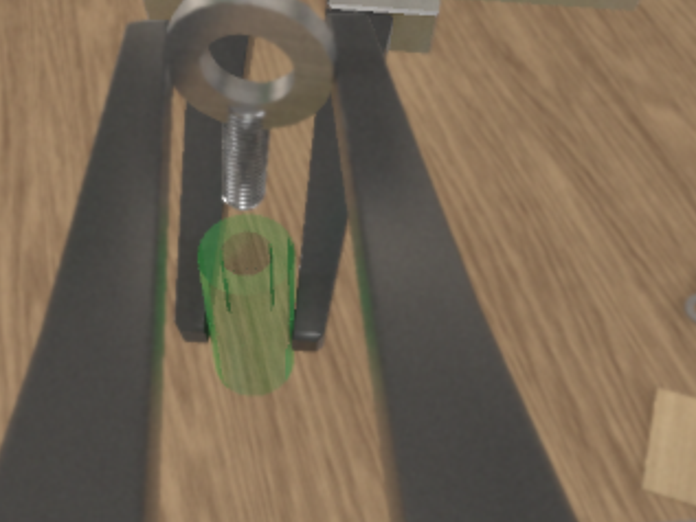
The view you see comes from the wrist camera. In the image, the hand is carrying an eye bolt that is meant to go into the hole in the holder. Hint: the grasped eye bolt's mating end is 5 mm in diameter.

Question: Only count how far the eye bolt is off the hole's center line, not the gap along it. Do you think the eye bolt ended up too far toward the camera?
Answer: No
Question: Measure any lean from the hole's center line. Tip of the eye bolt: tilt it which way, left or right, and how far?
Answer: 4° to the right
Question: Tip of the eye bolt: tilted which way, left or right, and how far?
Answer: 4° to the left
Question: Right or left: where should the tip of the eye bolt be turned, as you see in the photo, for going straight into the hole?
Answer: right
